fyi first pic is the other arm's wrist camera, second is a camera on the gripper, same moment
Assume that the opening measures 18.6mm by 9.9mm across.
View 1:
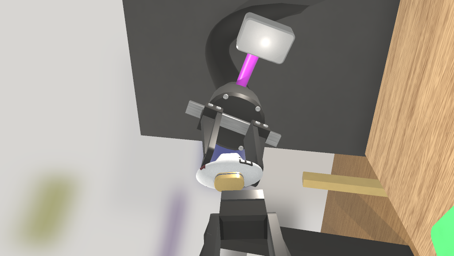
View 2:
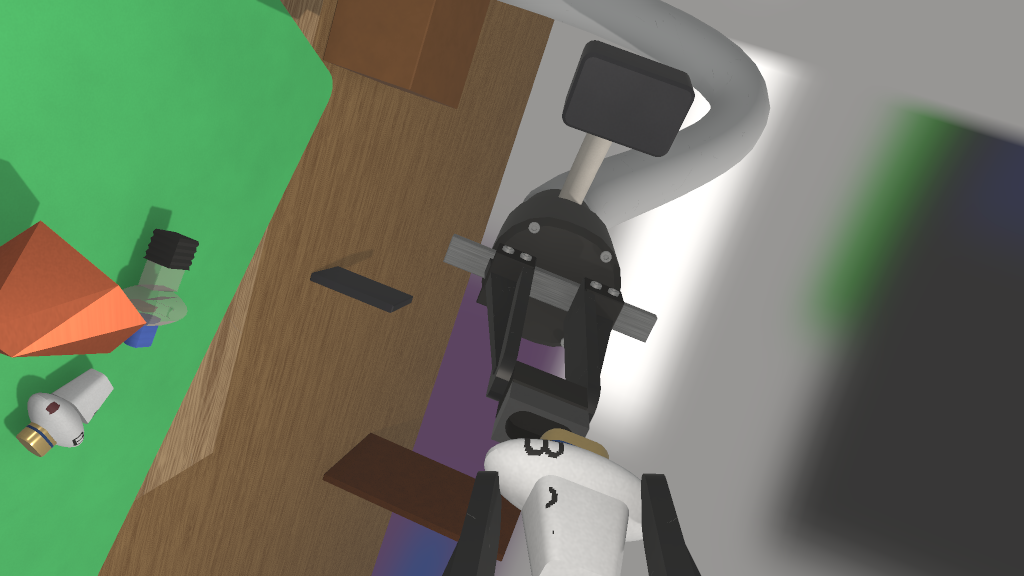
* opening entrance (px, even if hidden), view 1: (242, 200)
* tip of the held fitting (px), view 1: (229, 184)
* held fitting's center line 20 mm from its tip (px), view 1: (229, 171)
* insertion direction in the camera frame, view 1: [-0.03, 0.30, -0.95]
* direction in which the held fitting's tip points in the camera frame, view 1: [-0.02, 0.24, -0.97]
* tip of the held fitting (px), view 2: (573, 449)
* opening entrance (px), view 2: (539, 434)
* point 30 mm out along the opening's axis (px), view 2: (534, 510)
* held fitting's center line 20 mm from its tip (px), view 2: (574, 507)
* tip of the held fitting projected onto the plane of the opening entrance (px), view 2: (573, 429)
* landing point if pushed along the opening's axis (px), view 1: (228, 193)

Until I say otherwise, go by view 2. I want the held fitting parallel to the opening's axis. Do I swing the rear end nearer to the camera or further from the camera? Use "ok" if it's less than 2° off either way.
nearer

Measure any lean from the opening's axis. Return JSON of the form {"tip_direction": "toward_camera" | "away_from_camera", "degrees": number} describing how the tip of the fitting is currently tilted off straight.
{"tip_direction": "toward_camera", "degrees": 3.6}

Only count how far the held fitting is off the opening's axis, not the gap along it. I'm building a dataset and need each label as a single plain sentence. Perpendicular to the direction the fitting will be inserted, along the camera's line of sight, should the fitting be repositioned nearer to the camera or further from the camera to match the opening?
It should be repositioned further from the camera.

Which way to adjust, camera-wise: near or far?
Far.

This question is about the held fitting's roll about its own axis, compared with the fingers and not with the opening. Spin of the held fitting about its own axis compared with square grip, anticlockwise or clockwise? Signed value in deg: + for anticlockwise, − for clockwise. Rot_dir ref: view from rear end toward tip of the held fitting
-24.5

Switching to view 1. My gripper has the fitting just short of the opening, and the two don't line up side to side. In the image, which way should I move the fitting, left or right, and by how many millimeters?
Right, 7.5 mm

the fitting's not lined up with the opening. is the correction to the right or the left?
to the right
